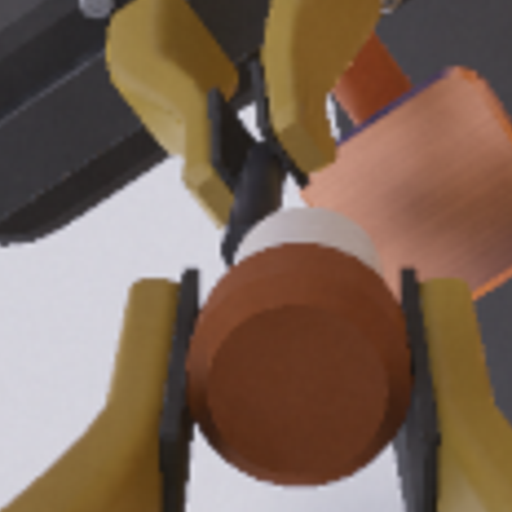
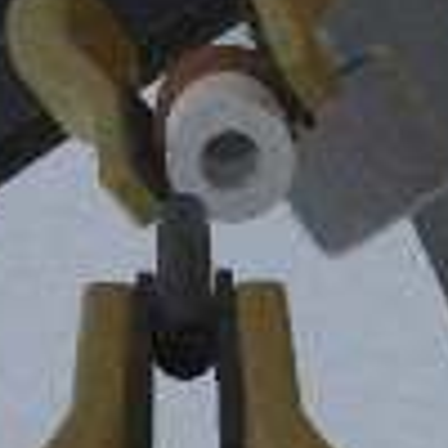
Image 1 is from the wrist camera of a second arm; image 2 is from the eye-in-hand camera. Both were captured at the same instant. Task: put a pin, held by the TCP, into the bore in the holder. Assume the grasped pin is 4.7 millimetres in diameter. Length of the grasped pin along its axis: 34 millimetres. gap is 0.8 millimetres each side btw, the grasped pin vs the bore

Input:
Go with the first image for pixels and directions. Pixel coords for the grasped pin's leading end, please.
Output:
(246, 250)
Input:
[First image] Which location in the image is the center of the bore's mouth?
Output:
(307, 279)
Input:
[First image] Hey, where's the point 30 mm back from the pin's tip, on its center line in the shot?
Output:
(265, 168)
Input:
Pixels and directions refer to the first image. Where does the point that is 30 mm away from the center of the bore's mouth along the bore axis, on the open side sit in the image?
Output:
(316, 187)
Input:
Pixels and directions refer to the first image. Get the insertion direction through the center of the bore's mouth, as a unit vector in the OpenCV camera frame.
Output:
[-0.03, 0.19, -0.98]
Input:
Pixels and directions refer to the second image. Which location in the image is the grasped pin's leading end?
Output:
(183, 216)
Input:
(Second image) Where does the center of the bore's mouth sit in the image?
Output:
(230, 161)
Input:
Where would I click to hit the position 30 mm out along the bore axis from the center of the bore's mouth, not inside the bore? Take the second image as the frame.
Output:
(243, 255)
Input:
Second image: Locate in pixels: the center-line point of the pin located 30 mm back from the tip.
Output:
(184, 330)
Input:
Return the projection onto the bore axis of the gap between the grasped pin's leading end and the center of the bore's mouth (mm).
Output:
8.4 mm
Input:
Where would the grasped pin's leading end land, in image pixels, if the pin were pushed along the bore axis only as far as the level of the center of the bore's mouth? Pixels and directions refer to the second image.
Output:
(183, 192)
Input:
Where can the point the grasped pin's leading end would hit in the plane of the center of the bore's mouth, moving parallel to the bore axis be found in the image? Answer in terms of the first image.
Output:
(239, 279)
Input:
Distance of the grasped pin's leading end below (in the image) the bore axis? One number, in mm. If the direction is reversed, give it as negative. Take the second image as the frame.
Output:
3.2
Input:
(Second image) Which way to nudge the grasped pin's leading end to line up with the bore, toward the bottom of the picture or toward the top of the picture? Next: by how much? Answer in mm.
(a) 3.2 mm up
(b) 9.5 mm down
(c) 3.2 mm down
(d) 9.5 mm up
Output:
a
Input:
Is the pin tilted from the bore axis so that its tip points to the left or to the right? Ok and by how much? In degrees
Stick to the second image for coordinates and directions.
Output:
0.0°
